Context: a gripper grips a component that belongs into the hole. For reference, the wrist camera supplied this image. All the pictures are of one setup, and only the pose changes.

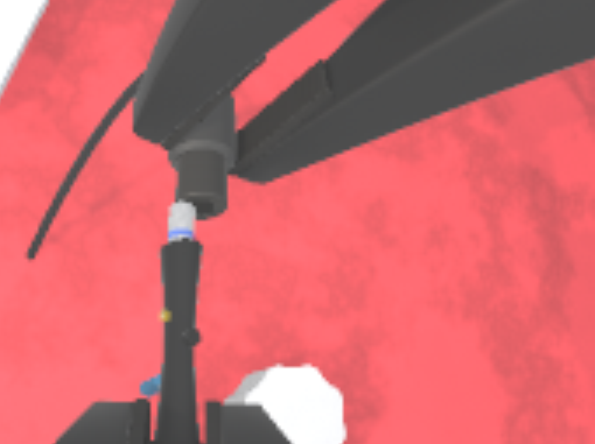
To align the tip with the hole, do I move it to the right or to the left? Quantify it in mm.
Right, 3 mm
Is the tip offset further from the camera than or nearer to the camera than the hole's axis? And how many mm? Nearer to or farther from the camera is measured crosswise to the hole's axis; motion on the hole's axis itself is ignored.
Nearer, 2 mm
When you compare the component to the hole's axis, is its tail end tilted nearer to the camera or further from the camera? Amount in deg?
0 degrees
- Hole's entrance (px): [201, 207]

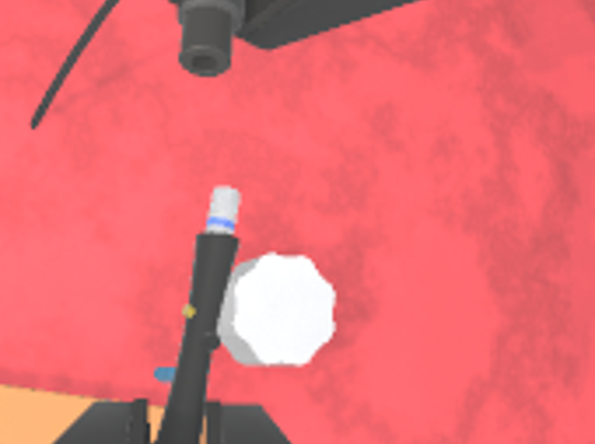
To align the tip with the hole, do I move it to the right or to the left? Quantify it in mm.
Left, 6 mm
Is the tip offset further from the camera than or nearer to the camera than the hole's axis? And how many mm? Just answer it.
Further, 2 mm
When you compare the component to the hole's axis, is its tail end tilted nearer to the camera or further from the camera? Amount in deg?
Further, 7 degrees
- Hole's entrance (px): [204, 63]
